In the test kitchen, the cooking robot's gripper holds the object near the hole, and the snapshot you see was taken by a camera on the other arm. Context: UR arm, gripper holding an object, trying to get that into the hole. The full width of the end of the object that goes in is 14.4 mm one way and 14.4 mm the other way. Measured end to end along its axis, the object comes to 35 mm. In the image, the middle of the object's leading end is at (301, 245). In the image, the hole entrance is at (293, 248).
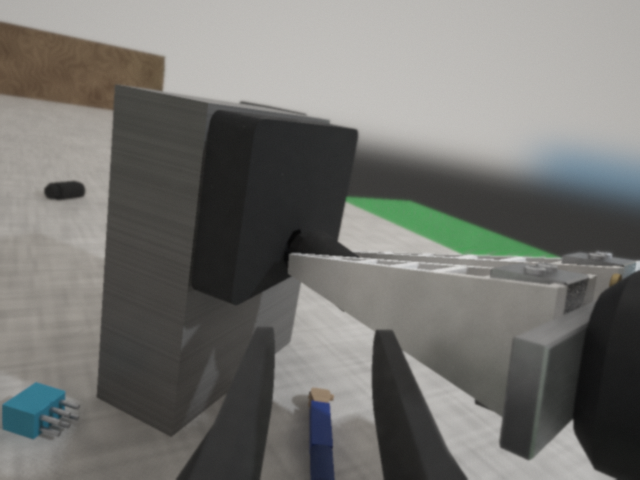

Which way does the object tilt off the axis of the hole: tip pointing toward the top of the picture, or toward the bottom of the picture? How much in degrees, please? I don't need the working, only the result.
16° up

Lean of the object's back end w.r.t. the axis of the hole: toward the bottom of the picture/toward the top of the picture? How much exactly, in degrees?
16° down

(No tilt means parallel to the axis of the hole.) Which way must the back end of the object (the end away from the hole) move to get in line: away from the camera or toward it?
Away from the camera

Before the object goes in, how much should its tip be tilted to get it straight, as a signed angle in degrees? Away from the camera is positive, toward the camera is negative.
-18°

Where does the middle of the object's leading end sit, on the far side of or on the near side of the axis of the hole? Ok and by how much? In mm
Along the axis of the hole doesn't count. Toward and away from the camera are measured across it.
1.1 mm to the far side
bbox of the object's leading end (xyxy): [289, 231, 314, 260]
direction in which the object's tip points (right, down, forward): [-0.64, -0.47, 0.60]
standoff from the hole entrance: 3.1 mm
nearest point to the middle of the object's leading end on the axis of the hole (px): (299, 249)
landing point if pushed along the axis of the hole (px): (295, 244)
